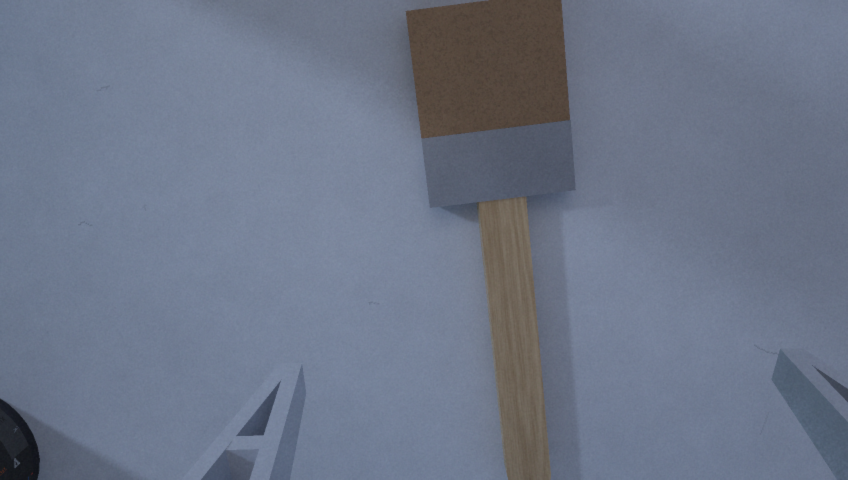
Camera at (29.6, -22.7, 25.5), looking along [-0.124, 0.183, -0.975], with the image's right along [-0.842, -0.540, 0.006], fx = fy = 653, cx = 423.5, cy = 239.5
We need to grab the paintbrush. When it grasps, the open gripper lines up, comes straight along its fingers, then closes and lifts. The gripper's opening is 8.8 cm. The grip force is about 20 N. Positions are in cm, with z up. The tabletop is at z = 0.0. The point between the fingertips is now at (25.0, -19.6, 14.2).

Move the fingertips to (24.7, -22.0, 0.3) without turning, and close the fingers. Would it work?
Yes

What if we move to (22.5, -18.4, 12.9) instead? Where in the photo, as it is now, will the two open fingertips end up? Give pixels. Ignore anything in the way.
(387, 455) and (800, 443)
